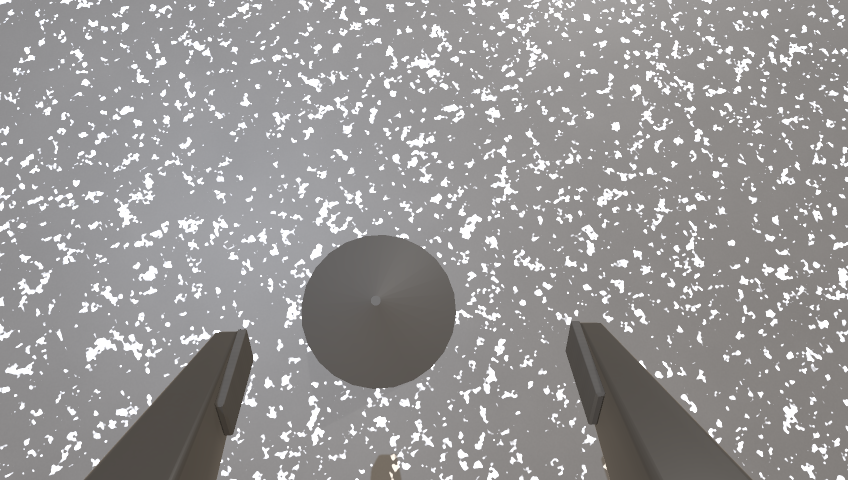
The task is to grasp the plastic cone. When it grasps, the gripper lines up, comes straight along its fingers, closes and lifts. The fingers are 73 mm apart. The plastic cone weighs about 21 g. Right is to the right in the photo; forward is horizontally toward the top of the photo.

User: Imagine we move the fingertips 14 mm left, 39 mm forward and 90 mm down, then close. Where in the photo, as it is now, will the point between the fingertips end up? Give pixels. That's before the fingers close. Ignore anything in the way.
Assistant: (375, 261)

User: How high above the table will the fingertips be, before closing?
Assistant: 11 mm

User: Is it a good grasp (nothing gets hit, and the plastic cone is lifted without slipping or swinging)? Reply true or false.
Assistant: false

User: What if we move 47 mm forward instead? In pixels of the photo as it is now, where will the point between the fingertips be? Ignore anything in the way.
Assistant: (411, 152)

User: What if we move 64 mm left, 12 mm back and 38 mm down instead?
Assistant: (184, 395)
